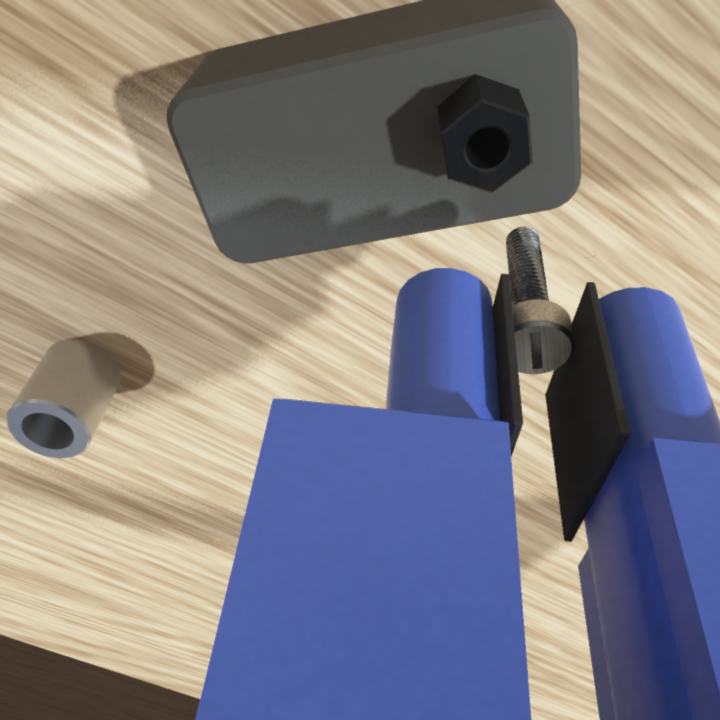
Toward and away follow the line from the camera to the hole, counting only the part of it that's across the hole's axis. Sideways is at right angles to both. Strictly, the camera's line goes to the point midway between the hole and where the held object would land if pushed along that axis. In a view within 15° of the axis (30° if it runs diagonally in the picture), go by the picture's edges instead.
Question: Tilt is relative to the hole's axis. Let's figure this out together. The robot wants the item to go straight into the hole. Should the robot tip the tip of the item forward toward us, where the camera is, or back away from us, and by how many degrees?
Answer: Back away from us, 5 degrees.

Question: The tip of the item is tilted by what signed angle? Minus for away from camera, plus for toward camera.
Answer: +5°

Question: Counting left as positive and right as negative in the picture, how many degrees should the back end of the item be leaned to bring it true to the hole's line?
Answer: -5°

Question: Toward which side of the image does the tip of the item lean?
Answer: Right

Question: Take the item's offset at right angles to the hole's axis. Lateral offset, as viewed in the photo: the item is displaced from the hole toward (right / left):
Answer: Right

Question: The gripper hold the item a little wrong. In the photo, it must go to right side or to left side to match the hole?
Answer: Left side

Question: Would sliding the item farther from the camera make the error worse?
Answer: Yes
